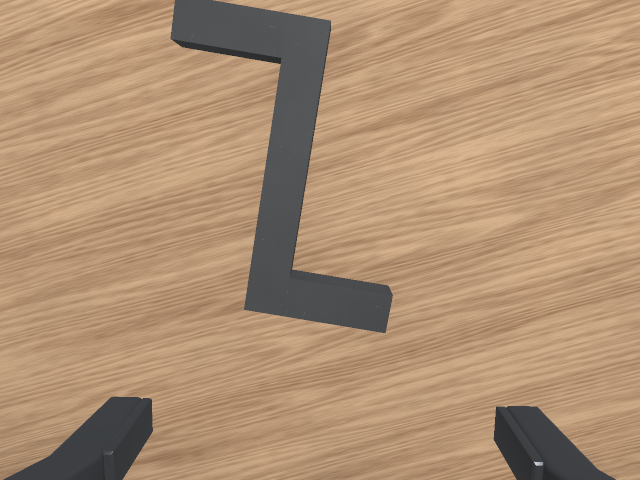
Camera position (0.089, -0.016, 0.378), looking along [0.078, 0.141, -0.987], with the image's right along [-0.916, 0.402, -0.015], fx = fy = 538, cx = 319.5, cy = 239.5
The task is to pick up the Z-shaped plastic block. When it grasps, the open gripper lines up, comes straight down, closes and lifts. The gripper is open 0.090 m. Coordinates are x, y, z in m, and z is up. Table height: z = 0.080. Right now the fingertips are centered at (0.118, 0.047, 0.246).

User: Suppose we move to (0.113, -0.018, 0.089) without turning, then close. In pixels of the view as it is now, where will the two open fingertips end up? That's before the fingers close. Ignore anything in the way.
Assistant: (201, 166) and (370, 169)

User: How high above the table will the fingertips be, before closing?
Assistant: 0.009 m

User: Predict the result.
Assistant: It's held firmly, and lifts cleanly.

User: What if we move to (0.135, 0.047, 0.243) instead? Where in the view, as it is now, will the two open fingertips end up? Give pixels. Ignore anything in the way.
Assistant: (100, 432) and (431, 440)

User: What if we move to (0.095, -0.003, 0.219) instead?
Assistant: (177, 199) and (482, 204)

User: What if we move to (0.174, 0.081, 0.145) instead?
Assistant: (148, 417) and (341, 422)
